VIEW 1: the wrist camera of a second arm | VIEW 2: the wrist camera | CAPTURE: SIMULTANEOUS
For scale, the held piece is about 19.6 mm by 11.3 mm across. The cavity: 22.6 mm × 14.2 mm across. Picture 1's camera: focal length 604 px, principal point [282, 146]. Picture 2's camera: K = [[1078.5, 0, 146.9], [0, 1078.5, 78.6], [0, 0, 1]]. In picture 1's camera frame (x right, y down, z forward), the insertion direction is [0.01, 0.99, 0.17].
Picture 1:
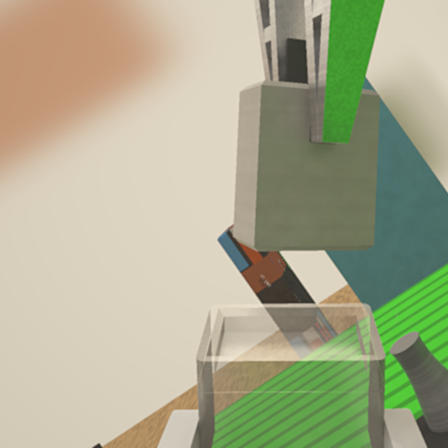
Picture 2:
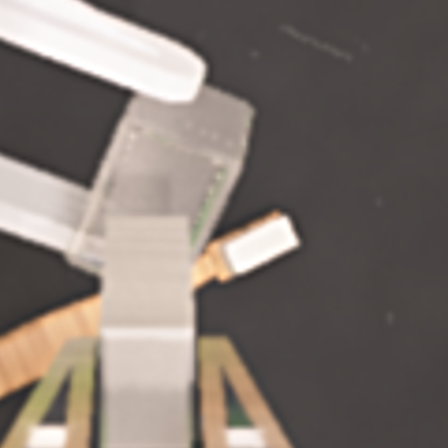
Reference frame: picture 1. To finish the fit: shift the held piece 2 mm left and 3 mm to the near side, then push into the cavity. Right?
No. Tilt the held piece's tail end 3 degrees left and 11 degrees to the near side, pivoting on its leading end. Turn it 21 degrees clockwise, as seen from its tail end. Then make that move, and slide it straight in.
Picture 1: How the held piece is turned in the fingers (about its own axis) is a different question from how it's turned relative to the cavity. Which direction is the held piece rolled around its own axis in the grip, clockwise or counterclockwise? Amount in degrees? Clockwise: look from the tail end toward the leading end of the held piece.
0 degrees
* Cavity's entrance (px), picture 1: [290, 329]
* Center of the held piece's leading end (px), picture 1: [301, 246]
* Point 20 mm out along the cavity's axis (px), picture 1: [289, 207]
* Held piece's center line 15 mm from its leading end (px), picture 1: [305, 151]
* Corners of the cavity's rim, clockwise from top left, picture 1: [224, 310], [356, 309], [367, 351], [214, 352]
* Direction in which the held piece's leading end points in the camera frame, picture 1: [-0.04, 1.00, -0.02]
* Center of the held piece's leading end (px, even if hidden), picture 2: [147, 271]
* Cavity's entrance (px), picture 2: [150, 213]
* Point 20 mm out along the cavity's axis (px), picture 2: [126, 278]
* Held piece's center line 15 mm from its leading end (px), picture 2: [146, 341]
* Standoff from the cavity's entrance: 13 mm
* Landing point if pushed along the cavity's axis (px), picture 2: [161, 230]
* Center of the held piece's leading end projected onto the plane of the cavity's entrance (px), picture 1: [302, 322]
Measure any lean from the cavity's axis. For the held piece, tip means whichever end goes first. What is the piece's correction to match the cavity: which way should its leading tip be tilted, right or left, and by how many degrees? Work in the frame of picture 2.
Right, 11 degrees
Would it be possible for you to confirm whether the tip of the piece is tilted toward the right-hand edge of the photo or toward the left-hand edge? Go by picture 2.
It is tilted toward the left-hand edge.
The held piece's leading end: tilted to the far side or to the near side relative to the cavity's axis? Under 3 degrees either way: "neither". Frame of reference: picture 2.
Near side
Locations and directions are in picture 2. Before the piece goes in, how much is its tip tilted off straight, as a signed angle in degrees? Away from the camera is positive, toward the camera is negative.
-4°
